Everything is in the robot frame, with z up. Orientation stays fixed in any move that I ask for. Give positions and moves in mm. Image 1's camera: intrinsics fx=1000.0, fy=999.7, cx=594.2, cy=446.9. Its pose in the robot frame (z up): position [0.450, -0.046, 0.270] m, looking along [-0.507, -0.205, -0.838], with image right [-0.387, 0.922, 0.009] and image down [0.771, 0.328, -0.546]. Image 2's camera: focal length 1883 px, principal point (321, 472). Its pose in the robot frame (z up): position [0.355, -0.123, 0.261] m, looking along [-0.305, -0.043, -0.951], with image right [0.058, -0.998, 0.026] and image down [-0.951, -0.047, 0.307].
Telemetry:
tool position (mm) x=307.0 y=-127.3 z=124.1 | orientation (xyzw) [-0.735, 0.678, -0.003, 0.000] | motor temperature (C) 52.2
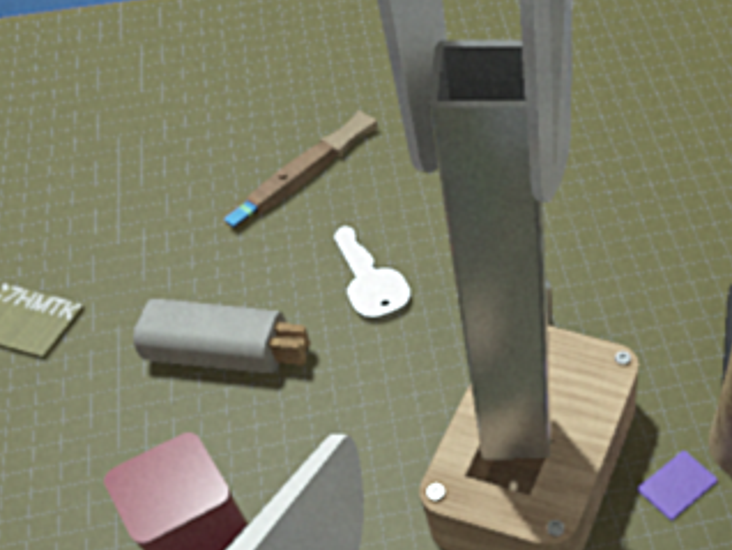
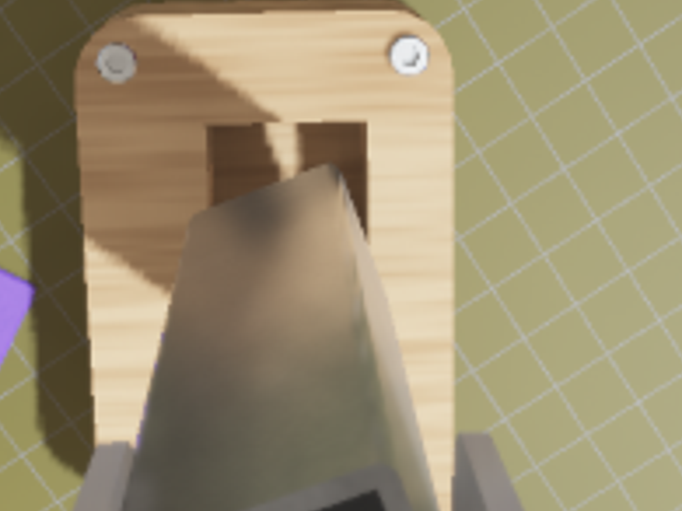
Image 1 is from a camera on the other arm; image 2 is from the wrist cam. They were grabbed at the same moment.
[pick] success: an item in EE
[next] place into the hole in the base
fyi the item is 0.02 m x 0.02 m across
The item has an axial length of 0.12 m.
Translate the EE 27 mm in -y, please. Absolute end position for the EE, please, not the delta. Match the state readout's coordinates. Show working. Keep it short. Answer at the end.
Now at x=307.0 y=-127.3 z=124.1
Move by x=0.0 y=-27.0 z=0.0
x: 307.0 + 0.0 = 307.0
y: -127.3 - 27.0 = -154.3
z: 124.1 + 0.0 = 124.1
=> x=307.0 y=-154.3 z=124.1
